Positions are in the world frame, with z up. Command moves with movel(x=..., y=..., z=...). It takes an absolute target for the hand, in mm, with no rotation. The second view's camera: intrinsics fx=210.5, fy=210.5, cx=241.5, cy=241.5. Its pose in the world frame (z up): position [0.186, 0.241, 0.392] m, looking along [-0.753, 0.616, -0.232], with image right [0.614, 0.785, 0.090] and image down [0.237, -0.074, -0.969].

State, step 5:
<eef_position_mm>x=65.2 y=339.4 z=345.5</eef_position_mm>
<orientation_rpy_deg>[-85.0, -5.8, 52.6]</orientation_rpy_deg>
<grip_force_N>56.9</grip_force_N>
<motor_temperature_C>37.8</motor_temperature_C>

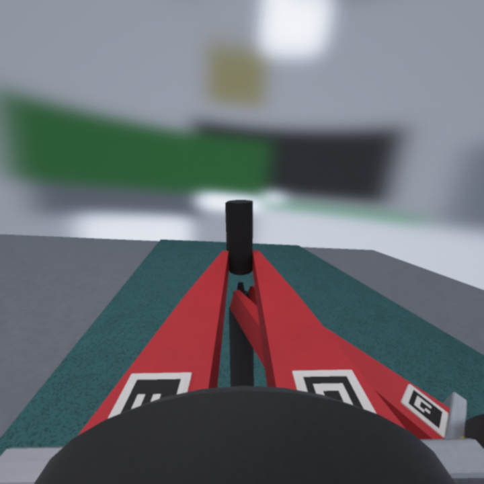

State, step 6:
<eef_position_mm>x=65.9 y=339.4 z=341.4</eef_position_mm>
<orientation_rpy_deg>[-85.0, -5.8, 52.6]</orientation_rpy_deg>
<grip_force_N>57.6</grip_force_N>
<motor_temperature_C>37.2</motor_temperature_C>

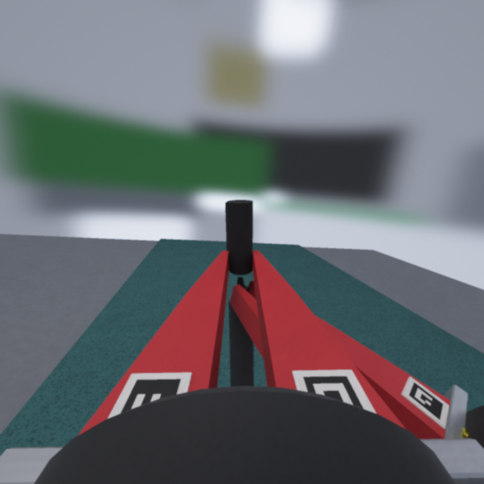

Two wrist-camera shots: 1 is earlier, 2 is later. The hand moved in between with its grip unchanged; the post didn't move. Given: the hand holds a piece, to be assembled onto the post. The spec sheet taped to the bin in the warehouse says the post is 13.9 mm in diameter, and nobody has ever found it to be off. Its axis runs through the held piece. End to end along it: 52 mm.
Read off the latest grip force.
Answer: 57.6 N
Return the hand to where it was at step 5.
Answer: movel(x=65.2, y=339.4, z=345.5)
